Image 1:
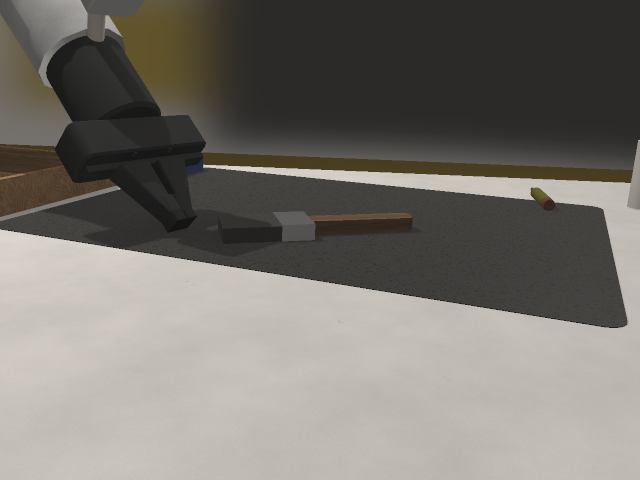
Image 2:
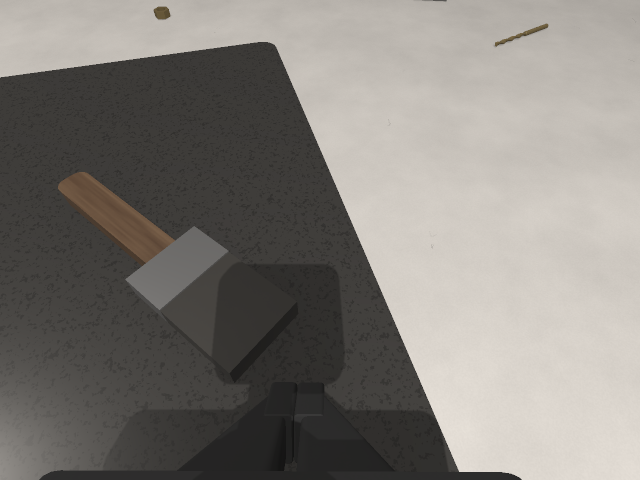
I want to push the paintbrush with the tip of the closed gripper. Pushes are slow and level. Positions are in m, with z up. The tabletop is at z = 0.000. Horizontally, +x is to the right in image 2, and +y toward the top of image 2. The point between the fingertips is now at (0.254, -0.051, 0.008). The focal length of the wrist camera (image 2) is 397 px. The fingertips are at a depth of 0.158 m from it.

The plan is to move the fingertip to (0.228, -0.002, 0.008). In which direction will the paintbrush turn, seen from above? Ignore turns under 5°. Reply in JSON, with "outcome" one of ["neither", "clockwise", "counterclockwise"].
{"outcome": "counterclockwise"}

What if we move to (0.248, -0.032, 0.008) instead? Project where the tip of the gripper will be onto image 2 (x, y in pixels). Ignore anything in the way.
(285, 358)
